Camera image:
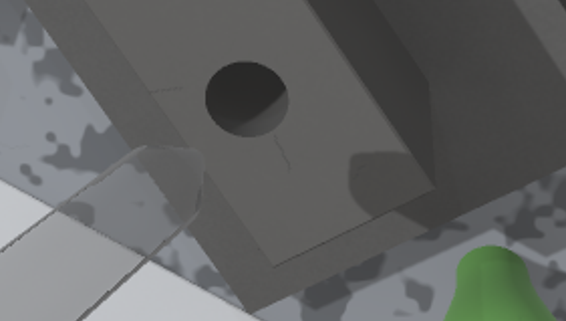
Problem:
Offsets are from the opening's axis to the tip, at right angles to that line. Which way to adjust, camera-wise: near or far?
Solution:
Far.
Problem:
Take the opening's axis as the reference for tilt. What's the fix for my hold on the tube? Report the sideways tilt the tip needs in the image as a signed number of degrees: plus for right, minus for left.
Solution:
-18°
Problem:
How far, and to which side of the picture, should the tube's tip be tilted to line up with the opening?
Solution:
18° to the left
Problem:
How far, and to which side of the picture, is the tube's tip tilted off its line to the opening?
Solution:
18° to the right
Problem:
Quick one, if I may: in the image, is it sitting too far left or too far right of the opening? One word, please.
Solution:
left
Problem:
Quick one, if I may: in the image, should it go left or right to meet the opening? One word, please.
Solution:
right
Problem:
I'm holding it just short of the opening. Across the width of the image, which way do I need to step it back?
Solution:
To the right.
